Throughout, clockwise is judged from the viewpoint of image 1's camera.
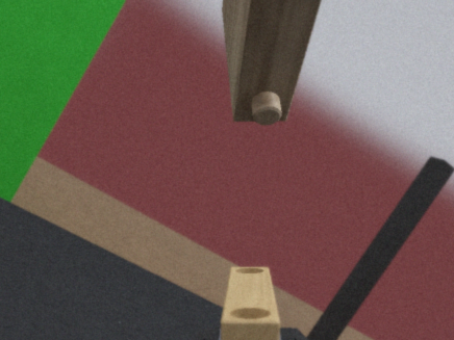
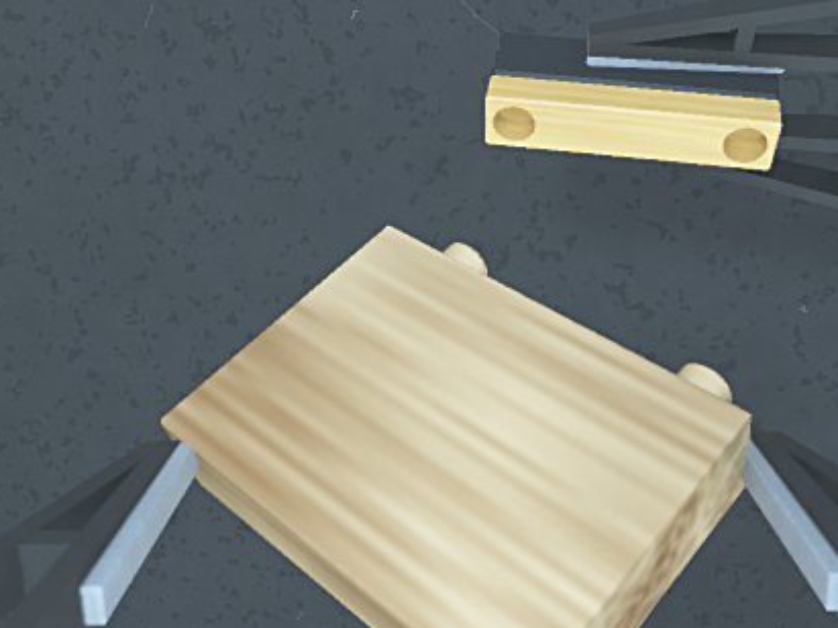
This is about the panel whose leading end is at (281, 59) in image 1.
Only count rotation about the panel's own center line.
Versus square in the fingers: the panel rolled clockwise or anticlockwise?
Clockwise
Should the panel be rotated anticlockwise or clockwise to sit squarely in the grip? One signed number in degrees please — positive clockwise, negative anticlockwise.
-11.9
